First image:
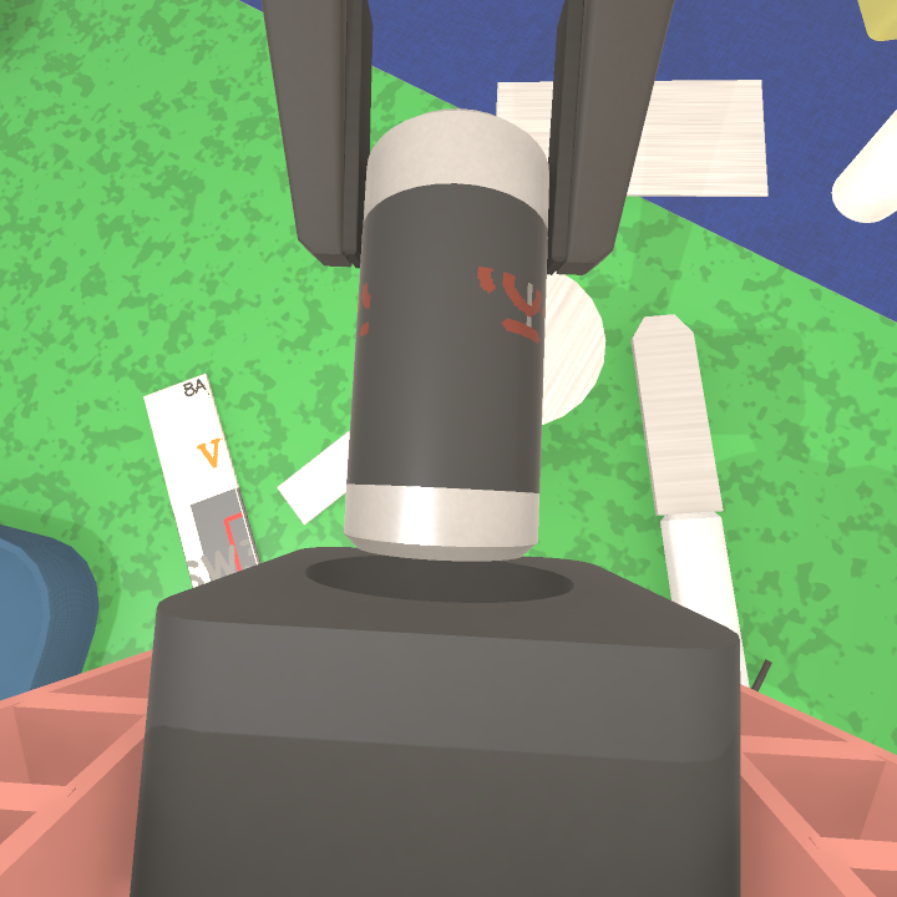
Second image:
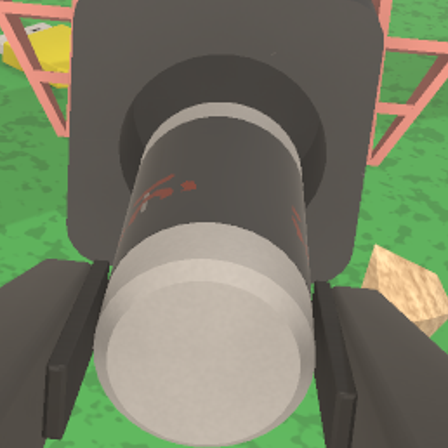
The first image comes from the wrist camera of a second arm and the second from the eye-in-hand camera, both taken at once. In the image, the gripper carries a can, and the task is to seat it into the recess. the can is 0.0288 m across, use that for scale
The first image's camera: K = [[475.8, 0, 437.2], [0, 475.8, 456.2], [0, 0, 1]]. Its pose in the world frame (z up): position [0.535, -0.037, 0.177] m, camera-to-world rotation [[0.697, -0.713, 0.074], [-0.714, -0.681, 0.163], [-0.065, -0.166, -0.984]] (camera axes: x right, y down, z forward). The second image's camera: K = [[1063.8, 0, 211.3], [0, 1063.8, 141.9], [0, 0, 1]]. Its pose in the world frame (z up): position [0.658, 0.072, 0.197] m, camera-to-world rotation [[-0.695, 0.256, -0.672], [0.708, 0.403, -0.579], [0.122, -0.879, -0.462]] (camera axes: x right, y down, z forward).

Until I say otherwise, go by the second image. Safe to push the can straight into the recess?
Yes. It's lined up and straight, so guide it straight in.
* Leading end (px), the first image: [439, 549]
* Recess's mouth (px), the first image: [439, 572]
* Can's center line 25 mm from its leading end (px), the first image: [447, 385]
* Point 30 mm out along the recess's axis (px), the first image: [448, 369]
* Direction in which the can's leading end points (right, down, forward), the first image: [-0.05, 1.00, -0.08]
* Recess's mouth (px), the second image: [222, 153]
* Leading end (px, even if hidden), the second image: [221, 173]
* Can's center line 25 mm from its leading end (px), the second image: [215, 237]
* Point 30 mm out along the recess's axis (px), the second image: [215, 229]
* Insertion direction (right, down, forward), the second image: [0.05, -0.38, 0.92]
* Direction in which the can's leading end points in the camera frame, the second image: [0.05, -0.38, 0.92]
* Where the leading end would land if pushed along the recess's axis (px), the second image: [221, 166]
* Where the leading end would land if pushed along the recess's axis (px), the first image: [438, 569]
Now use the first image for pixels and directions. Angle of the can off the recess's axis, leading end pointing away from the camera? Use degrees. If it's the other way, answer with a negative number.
0
